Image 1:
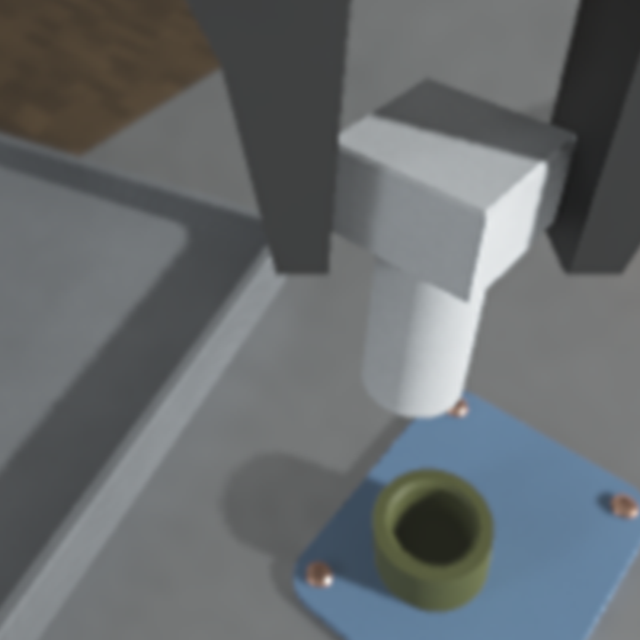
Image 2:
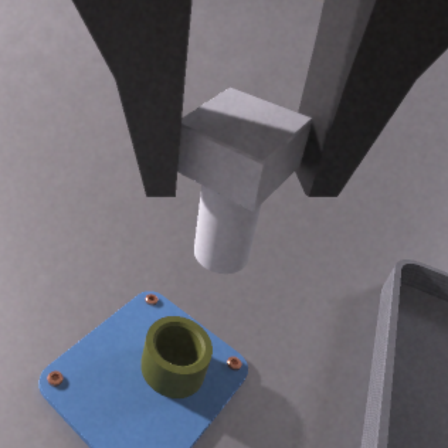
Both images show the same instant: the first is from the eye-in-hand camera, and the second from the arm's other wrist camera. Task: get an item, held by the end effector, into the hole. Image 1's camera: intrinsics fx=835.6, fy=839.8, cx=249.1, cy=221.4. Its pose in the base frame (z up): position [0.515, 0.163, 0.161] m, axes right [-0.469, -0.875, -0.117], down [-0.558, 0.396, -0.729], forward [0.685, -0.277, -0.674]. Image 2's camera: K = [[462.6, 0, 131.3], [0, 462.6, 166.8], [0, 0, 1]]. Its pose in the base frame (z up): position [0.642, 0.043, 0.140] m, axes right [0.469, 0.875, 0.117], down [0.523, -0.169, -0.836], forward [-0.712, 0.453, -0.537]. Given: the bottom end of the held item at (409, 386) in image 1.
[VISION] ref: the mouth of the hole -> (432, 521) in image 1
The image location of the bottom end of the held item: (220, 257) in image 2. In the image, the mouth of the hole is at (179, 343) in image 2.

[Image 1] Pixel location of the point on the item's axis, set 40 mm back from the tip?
(448, 165)
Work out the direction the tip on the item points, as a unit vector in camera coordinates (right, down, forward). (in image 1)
[0.00, 0.79, 0.61]
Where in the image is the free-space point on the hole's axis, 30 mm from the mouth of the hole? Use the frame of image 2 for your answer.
(197, 276)
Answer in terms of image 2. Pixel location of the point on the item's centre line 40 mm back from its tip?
(241, 135)
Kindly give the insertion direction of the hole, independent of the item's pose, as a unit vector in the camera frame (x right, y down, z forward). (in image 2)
[-0.12, 0.84, 0.54]
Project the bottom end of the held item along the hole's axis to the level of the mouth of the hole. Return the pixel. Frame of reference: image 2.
(193, 347)
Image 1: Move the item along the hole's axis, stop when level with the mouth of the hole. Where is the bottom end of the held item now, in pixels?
(407, 516)
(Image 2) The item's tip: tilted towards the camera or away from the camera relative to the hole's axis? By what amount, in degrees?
away, 7 deg
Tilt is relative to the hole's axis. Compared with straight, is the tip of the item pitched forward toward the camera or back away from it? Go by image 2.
The tip is pitched back away from the camera.
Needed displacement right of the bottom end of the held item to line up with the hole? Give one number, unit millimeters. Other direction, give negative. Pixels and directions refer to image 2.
-4.6
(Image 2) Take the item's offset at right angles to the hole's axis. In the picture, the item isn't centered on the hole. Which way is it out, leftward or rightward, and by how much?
Rightward, 4.6 mm
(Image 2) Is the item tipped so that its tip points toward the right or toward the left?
Its tip points toward the right.
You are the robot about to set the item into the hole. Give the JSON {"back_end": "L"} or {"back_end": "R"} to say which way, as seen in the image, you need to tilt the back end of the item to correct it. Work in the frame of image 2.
{"back_end": "R"}
